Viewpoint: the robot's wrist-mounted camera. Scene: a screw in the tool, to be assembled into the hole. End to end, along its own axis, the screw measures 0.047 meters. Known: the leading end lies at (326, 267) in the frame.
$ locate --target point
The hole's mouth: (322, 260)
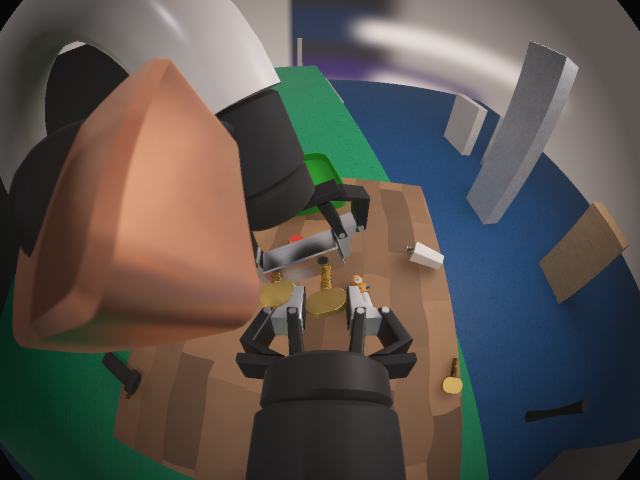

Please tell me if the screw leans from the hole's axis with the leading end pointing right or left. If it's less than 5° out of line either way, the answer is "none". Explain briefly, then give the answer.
Leading end at (326, 267)
30 mm back along its center line: (326, 295)
If it were straight, that would be at (333, 300)
The difference has a component of 6.1 px left
At about 1.44 px/mm, that's 6.1 / 1.44 = 4.2 mm
Its tail end leans asin(4.2 / 30) = 8° that way, so its leading end points right
Answer: right
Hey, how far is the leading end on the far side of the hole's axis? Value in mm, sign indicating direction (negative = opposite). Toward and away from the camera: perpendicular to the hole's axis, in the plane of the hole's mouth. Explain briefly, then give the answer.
Leading end at (326, 267), hole at (322, 260)
Gap along the axis ≈ 2.3 mm
Pushed straight in, it lands at (325, 265)
Its miss has a component of 5.6 px away from the camera
Scale that way ≈ 0.81 px/mm
Offset = 5.6 / 0.81 = 6.9 mm
Answer: 6.9
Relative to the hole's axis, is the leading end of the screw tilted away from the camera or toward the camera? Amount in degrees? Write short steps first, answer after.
If it were straight, the screw would be seen about 52° from end-on
It's seen about 39° from end-on
Its tail end leans 52 - 39 = 13° toward the camera, so its leading end points away from the camera
Answer: away, 13°
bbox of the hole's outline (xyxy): [316, 256, 328, 264]
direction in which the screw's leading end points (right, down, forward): [0.02, -0.54, 0.84]
